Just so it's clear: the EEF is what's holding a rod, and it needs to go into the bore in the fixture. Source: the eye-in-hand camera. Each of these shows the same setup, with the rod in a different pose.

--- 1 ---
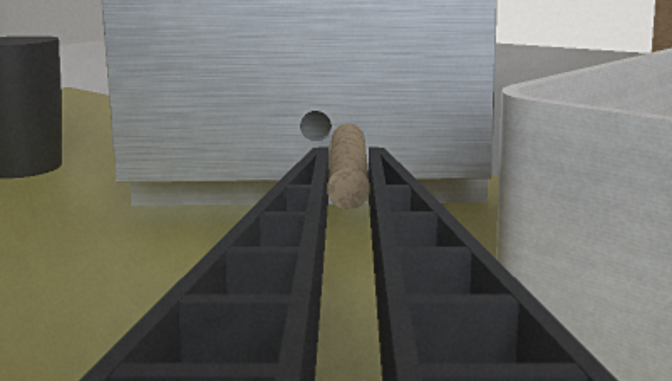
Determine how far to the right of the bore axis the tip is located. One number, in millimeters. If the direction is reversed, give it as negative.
8.0
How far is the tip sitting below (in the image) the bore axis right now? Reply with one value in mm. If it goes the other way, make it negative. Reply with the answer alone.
-0.7
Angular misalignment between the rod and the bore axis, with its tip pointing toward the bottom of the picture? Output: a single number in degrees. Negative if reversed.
1
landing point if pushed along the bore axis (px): (348, 123)
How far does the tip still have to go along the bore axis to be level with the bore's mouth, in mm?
Hard to tell from nearly end-on: roughly 7 to 26 mm. A side view would help.

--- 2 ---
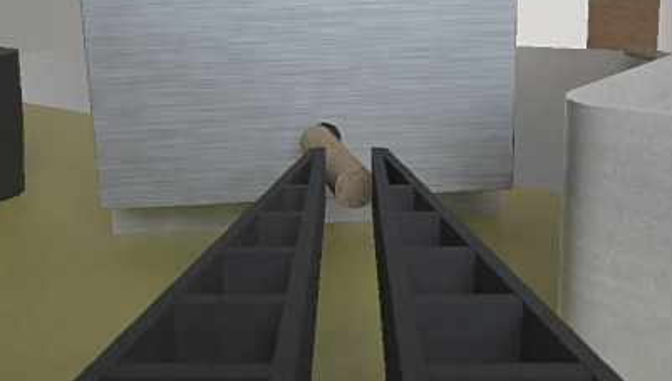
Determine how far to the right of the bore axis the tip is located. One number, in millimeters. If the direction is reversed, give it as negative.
-1.7
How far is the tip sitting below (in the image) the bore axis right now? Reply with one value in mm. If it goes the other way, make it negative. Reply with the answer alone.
0.1
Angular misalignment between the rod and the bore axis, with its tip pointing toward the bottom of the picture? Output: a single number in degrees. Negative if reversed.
1
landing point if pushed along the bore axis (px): (316, 140)
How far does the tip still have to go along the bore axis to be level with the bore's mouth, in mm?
Hard to tell from nearly end-on: roughly 0 to 9 mm. A side view would help.

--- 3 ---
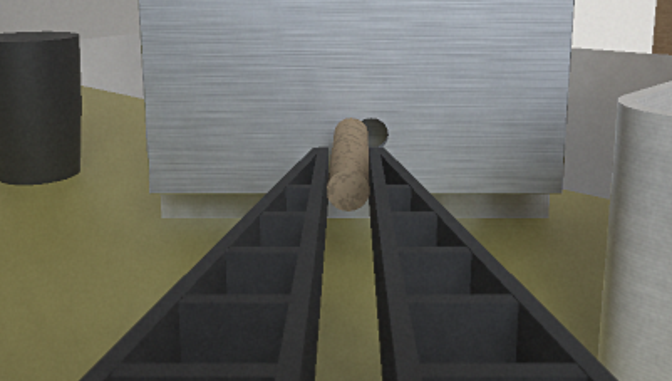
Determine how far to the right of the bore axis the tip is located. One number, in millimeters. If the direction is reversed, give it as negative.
-4.5
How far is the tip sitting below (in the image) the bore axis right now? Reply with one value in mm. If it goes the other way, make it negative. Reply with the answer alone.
-0.2
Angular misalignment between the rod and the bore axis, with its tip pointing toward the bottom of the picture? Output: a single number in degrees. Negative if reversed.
-2
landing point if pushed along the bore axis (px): (351, 133)
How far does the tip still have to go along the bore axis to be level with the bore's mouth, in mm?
Hard to tell from nearly end-on: roughly 0 to 8 mm. A side view would help.

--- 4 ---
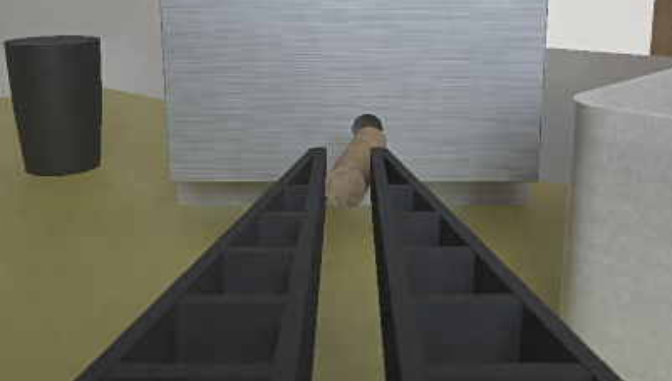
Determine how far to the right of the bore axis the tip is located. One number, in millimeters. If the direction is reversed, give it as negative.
0.0
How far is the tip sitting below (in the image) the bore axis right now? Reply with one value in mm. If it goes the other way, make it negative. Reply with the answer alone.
-1.6
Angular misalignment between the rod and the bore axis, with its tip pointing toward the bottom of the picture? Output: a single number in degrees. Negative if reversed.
2
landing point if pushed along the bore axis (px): (367, 122)
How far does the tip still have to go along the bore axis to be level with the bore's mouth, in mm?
Hard to tell from nearly end-on: roughly 10 to 30 mm. A side view would help.

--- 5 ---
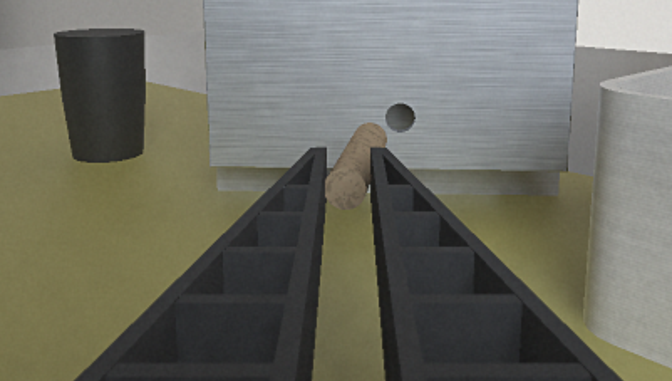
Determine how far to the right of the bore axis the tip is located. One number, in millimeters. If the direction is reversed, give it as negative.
-7.2
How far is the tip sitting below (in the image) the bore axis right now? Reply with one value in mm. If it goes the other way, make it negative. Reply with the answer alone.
-1.0
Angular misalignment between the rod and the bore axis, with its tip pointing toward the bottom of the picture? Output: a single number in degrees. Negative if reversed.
0
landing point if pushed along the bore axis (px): (372, 113)
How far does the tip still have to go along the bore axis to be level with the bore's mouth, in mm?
Hard to tell from nearly end-on: roughly 16 to 36 mm. A side view would help.

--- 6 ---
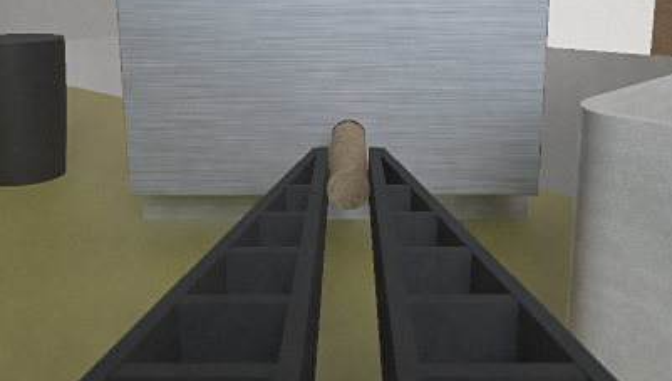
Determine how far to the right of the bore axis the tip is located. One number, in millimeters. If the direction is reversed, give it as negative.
0.0
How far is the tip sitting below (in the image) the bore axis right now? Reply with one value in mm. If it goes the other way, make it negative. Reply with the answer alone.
0.0
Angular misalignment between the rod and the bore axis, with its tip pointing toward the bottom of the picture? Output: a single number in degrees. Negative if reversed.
0
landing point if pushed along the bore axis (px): (348, 136)
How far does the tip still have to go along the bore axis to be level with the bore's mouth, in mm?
Hard to tell from nearly end-on: roughly 0 to 10 mm. A side view would help.
